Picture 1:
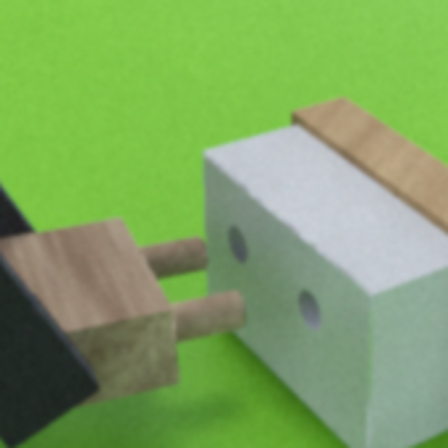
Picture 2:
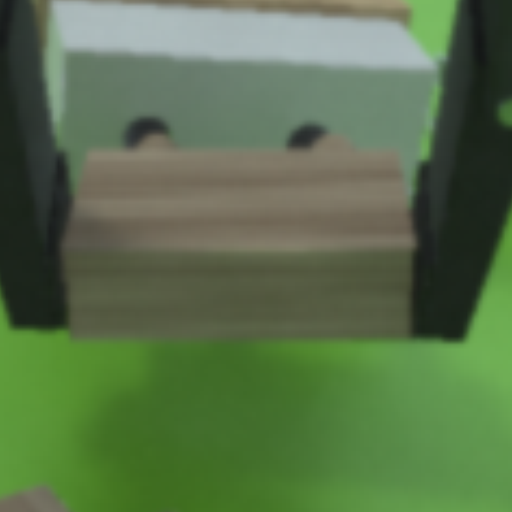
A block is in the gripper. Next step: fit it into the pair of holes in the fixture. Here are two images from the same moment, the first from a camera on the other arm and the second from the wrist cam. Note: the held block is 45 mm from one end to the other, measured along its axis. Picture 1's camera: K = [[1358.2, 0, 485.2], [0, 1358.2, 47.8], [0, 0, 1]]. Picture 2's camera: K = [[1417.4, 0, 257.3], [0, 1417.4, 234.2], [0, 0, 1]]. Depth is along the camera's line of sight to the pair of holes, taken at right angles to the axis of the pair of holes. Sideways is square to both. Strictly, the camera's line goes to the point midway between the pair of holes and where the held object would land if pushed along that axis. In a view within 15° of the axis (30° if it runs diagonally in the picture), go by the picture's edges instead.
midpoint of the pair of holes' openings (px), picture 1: [272, 276]
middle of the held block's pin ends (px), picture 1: [221, 279]
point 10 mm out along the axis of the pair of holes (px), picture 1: [227, 292]
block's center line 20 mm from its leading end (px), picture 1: [116, 301]
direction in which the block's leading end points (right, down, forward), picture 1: [0.90, -0.13, 0.41]
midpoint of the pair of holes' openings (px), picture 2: [229, 142]
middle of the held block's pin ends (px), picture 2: [245, 153]
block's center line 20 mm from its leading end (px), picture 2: [243, 210]
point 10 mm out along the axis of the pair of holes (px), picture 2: [241, 168]
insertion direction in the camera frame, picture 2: [-0.22, -0.48, 0.85]
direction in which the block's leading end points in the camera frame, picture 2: [0.01, -0.47, 0.88]
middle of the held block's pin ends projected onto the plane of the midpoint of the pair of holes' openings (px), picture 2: [231, 124]
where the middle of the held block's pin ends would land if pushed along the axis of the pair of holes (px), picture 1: [272, 261]
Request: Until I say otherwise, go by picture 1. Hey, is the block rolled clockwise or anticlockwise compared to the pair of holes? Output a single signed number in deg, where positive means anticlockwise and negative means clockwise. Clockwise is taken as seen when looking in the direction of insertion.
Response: 9
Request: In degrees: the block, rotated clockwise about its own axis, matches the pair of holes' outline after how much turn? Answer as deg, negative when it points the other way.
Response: 9
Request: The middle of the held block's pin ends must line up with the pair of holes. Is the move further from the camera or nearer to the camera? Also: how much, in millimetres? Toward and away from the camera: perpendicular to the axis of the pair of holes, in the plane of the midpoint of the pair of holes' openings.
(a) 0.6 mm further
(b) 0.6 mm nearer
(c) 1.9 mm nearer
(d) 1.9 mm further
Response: d
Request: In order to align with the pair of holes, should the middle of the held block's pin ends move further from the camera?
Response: yes
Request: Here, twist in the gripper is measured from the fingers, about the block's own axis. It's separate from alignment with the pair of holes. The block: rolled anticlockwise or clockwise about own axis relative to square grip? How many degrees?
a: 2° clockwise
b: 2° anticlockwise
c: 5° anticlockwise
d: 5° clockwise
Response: b
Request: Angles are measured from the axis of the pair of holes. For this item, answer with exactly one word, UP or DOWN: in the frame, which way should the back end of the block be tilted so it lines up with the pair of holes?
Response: DOWN
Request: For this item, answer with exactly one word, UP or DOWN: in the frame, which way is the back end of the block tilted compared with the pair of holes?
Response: UP
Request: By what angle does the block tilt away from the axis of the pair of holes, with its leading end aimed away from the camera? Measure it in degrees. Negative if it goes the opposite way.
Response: -11
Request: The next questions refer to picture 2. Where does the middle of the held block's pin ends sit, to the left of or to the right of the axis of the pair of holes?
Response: right
